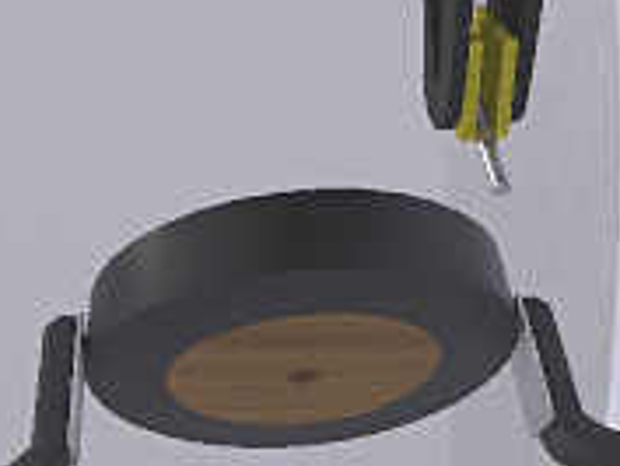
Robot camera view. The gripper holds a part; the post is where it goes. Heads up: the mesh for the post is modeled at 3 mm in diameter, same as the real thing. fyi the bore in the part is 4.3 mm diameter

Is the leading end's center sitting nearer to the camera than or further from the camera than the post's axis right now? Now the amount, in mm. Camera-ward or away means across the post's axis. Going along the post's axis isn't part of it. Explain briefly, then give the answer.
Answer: Leading end at (297, 304), post at (503, 190)
Gap along the axis ≈ 9.4 mm
Pushed straight on, it lands at (291, 247)
Its miss has a component of 6.8 px further from the camera
Scale that way ≈ 4.13 px/mm
Offset = 6.8 / 4.13 = 1.6 mm
Final answer: Further, 1.6 mm

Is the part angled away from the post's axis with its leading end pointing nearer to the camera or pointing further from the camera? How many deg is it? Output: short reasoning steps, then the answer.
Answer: If it were straight, the part would be seen about 59° from end-on
It's seen about 61° from end-on
Its rear end leans 61 - 59 = 2° further from the camera, so its leading end points nearer to the camera
Final answer: Nearer, 2°

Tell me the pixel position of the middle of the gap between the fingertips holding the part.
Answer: (303, 325)

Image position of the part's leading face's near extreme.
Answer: (248, 192)

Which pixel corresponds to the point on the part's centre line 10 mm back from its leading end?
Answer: (303, 371)

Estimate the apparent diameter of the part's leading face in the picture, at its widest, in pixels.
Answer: 412 px

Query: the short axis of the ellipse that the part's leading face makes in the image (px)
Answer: 197 px

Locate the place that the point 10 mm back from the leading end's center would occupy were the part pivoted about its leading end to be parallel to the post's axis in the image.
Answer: (304, 370)

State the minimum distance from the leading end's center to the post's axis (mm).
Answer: 30.0 mm

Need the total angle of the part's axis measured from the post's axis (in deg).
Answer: 2°
